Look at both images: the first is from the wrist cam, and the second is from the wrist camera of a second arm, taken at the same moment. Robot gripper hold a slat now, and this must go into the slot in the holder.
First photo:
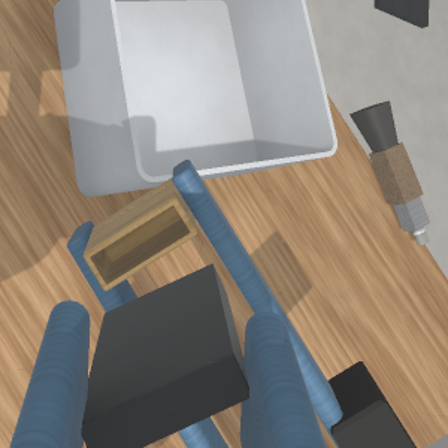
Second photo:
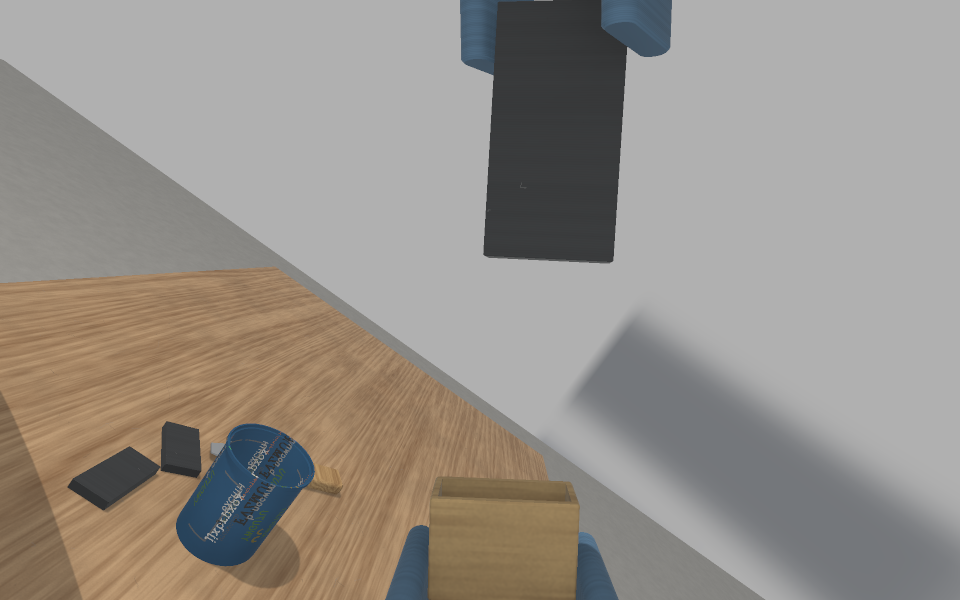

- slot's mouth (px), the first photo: [140, 244]
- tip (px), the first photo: [165, 303]
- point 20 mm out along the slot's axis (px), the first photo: [136, 271]
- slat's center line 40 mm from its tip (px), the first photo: [165, 394]
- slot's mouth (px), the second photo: [504, 489]
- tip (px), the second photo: [547, 259]
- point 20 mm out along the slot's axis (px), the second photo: [507, 386]
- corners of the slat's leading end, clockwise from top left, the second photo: [483, 255], [613, 261], [609, 263], [487, 257]
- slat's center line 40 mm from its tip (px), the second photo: [561, 37]
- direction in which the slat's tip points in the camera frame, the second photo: [-0.06, 1.00, 0.03]
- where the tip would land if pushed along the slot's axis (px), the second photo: [538, 495]
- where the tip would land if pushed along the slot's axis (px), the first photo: [166, 237]
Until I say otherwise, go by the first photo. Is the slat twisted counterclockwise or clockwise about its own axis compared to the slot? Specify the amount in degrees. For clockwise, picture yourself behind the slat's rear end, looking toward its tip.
clockwise, 7 degrees
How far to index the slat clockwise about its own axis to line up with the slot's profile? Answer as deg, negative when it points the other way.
-7
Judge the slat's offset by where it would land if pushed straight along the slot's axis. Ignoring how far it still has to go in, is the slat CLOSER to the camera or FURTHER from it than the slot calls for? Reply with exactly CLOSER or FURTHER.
CLOSER
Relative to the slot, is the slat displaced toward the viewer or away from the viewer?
Toward the viewer
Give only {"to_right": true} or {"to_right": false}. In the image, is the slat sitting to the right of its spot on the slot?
{"to_right": true}
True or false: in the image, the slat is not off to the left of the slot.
True
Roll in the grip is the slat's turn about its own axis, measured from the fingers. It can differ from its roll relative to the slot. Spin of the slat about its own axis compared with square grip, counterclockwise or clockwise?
counterclockwise
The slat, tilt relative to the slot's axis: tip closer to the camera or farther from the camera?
farther
